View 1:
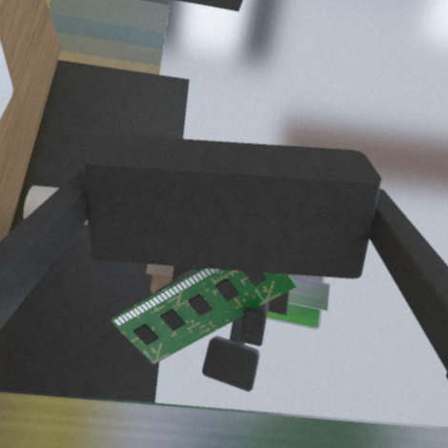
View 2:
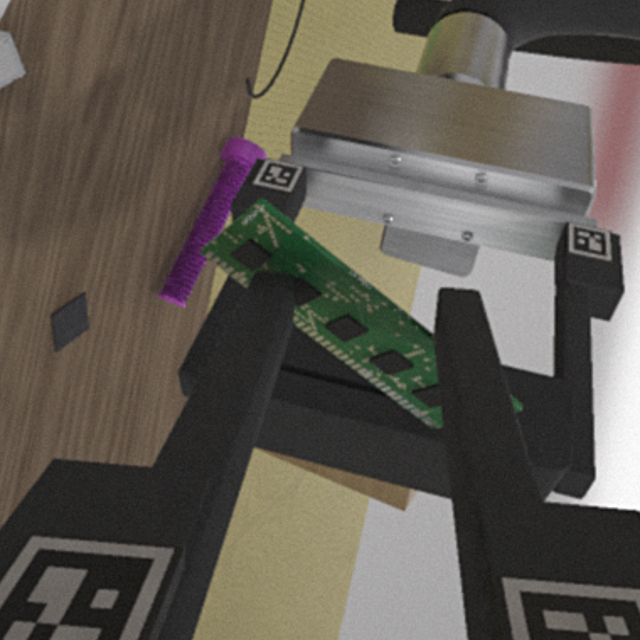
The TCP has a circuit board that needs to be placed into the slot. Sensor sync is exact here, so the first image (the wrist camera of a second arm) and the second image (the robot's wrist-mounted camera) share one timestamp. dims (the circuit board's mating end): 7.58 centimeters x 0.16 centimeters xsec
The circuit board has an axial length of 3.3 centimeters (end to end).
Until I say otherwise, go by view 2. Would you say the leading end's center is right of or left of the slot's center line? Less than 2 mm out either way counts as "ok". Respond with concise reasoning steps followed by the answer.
Leading end at (322, 342), slot at (359, 386)
Gap along the axis ≈ 21.9 mm
Pushed straight in, it lands at (322, 381)
Its miss has a component of 37.0 px left
Scale that way ≈ 3.68 px/mm
Offset = 37.0 / 3.68 = 10.1 mm
So: left
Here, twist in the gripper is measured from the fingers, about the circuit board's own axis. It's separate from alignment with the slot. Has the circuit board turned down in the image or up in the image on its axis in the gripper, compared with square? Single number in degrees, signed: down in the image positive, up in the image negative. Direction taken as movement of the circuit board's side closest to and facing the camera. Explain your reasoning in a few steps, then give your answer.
Across its leading end, its midline runs from (206, 254) to (428, 422)
Square in the fingers, that would run from (183, 304) to (437, 372)
So it's rolled about 21° up in the image
So: -21
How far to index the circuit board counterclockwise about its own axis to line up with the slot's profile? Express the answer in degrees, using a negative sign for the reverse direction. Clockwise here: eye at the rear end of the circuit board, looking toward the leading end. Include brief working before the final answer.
Across its leading end, its midline runs from (206, 254) to (428, 422)
Matched to the slot, that would run from (194, 273) to (433, 402)
So it's rolled about 9° clockwise
So: 9
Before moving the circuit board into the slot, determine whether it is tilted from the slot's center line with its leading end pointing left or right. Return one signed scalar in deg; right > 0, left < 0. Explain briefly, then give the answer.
Leading end at (322, 342)
30 mm back along its center line: (390, 312)
If it were straight, that would be at (321, 274)
The difference has a component of 70.5 px right
At about 4.61 px/mm, that's 70.5 / 4.61 = 15.3 mm
Its rear end leans asin(15.3 / 30) = 31° that way, so its leading end points left
So: -31
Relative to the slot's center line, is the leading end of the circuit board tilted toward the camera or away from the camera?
away
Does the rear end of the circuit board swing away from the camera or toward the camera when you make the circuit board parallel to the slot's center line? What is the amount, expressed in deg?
away, 14°
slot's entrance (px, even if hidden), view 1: (209, 239)
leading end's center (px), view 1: (184, 278)
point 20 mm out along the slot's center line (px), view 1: (208, 278)
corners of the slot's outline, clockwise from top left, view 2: (232, 350), (494, 416), (493, 423), (229, 357)
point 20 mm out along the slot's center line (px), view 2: (362, 350)
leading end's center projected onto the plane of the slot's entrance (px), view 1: (185, 235)
